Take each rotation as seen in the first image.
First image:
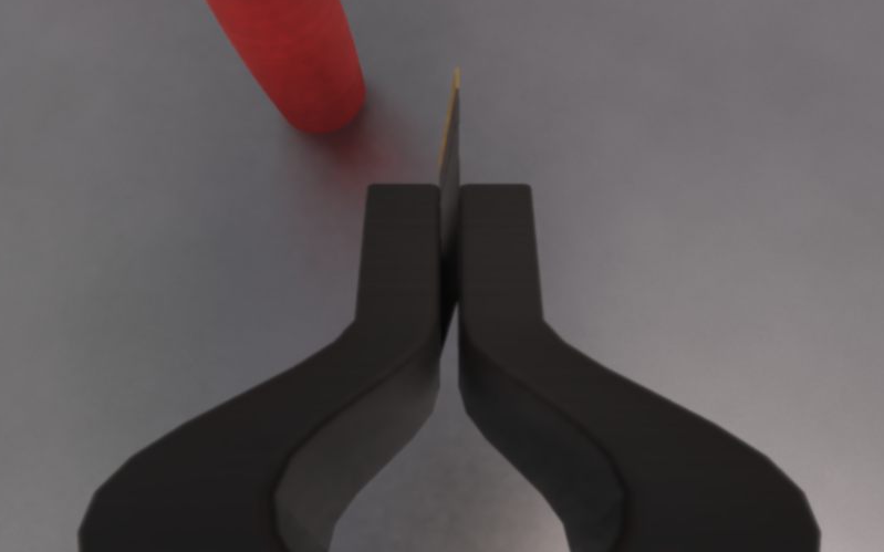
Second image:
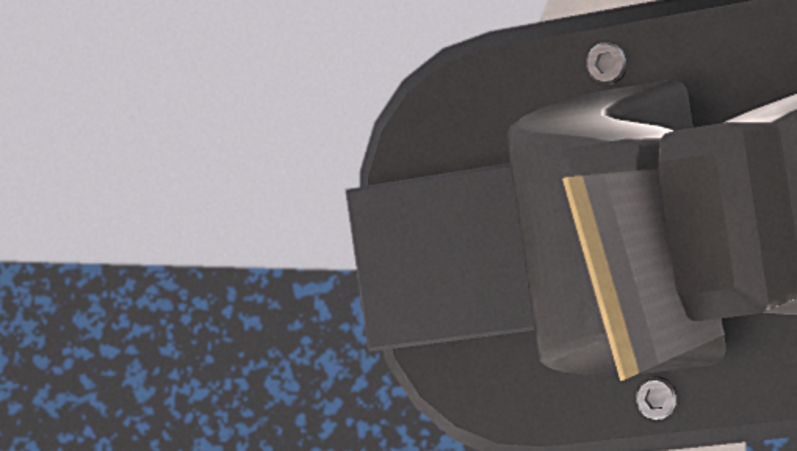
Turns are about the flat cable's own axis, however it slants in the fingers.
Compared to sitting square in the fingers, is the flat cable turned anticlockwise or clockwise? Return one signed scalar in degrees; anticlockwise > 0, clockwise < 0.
-8
